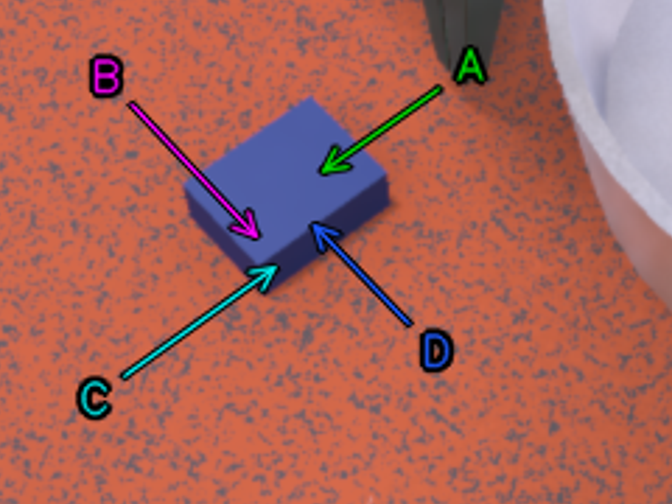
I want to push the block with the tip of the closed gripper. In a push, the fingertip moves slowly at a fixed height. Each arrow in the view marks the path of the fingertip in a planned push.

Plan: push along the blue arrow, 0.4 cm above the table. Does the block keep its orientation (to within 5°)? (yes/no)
yes
